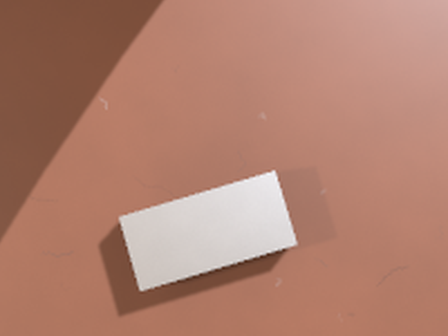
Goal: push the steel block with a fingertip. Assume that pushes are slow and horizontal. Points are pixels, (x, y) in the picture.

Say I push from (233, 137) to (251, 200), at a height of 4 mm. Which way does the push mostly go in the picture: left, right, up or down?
down

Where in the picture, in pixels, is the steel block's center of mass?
(208, 230)

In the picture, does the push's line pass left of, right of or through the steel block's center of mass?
Right of it

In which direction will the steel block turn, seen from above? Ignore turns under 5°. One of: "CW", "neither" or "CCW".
CW
